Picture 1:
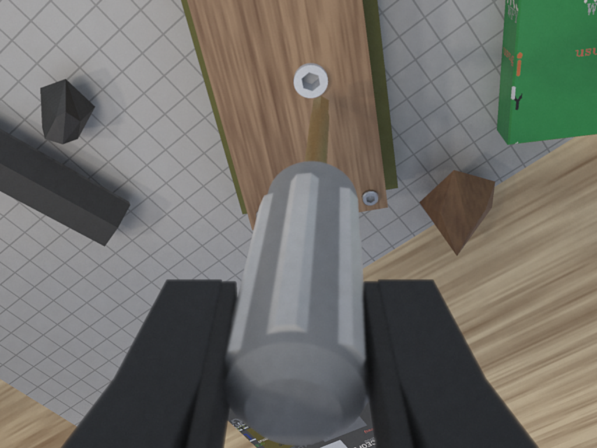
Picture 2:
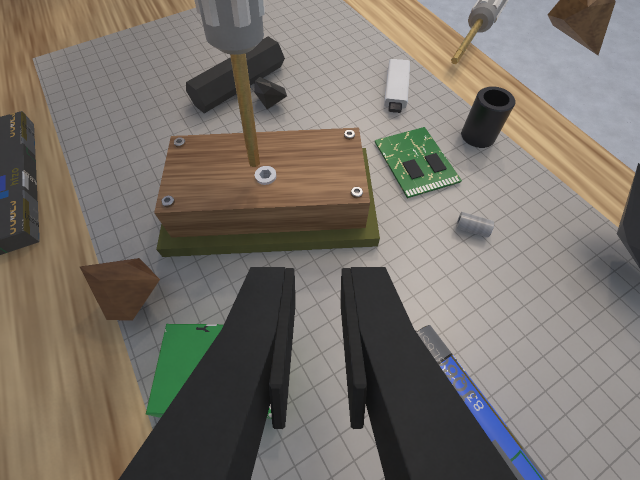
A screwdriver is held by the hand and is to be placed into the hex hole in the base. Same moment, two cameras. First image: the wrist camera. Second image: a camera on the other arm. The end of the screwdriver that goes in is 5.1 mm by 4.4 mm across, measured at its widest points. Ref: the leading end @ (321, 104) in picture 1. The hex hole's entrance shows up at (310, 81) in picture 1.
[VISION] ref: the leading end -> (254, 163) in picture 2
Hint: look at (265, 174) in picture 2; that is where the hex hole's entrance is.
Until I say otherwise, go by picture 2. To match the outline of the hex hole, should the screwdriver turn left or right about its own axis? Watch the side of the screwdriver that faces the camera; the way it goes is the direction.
Right

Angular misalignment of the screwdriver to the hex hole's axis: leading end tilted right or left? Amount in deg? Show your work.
Leading end at (254, 163)
50 mm back along its center line: (237, 53)
If it were straight, that would be at (229, 60)
The difference has a component of 9.4 px right
At about 3.09 px/mm, that's 9.4 / 3.09 = 3.0 mm
Its back end leans asin(3.0 / 50) = 3° that way, so its leading end points left
=> 3° left

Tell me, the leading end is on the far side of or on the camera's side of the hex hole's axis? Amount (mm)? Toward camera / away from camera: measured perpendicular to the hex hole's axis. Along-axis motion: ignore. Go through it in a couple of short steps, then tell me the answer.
Picture 2: leading end at (254, 163), hex hole at (265, 174)
Picture 1: leading end at (321, 104), hex hole at (310, 81)
Let g be the gap along the axis, d the offset away from picture 2's camera, and s the offset to the right in picture 2
s ≈ -3.8 mm
In picture 2 it looks 5.2 mm out along the axis: 0.65 g + 0.76 d + 0.01 s = 5.2
In picture 1 it looks 2.3 mm across the axis (right is positive): -0.96 d - 0.28 s = 2.3
Solving: g = 9.6 mm, d = -1.3 mm
=> 1.3 mm to the camera's side

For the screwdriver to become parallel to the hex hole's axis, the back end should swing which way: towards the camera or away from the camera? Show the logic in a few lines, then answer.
If it were straight, the screwdriver would be seen about 42° from end-on
It's seen about 46° from end-on
Its back end leans 46 - 42 = 4° away from the camera, so its leading end points towards the camera
=> Towards
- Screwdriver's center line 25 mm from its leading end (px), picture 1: (317, 139)
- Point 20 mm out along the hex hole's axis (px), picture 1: (313, 108)
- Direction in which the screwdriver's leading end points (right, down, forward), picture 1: [0.06, -0.52, 0.85]
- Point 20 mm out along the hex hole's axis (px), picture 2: (258, 143)
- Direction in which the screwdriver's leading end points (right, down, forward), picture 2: [-0.03, 0.58, 0.81]
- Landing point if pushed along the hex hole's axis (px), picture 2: (257, 177)
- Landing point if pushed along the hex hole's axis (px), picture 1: (319, 91)

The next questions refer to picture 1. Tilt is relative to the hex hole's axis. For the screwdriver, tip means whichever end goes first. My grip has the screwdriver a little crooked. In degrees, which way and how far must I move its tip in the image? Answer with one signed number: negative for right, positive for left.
4°

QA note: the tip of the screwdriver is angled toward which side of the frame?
Right
